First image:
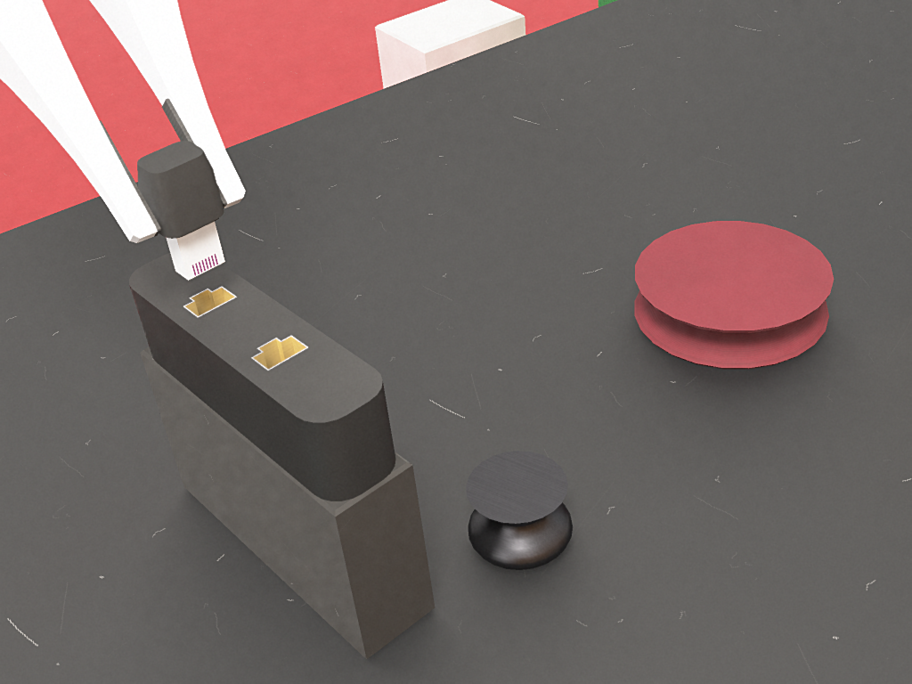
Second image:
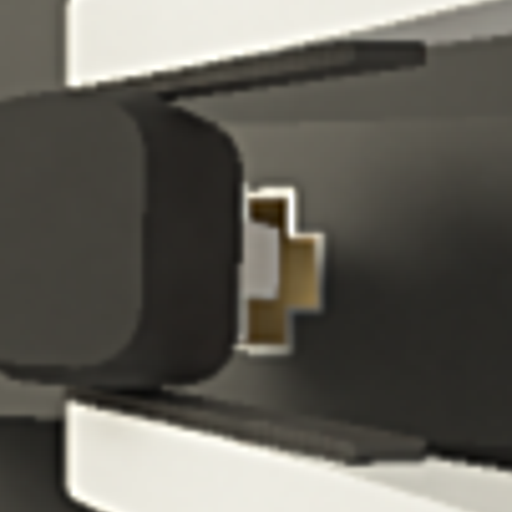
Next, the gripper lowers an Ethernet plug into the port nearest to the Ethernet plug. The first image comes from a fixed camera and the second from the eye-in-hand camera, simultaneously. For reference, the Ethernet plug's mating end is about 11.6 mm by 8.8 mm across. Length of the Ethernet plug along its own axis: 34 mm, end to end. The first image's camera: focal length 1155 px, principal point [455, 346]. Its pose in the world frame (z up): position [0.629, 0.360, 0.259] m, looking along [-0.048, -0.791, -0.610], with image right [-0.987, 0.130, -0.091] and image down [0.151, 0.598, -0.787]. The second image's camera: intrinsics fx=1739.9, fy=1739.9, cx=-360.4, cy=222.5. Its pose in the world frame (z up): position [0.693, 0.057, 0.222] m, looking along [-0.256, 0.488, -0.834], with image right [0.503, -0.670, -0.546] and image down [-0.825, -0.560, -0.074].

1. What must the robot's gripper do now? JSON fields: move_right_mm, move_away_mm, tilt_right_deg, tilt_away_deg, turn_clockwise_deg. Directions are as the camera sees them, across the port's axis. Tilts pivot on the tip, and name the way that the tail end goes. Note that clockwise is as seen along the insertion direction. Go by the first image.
{"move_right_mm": 0.0, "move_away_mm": 0.0, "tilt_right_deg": 0, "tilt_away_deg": 0, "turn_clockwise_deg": 0}

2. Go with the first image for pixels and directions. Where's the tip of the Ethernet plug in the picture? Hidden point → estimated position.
[200, 267]

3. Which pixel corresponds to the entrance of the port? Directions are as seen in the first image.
[210, 301]

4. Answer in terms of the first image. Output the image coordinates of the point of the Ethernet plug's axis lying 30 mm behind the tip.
[173, 169]

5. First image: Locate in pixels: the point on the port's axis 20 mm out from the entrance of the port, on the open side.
[193, 241]

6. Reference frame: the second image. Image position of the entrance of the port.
[241, 270]

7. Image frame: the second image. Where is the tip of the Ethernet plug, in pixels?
[202, 263]

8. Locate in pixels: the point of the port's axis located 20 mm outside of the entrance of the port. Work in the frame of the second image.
[168, 256]

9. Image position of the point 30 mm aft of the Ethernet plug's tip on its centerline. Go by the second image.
[64, 234]

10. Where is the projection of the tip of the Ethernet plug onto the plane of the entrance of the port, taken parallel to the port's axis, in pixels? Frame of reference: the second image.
[242, 270]

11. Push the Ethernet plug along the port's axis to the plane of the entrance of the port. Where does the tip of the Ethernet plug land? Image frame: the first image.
[210, 301]
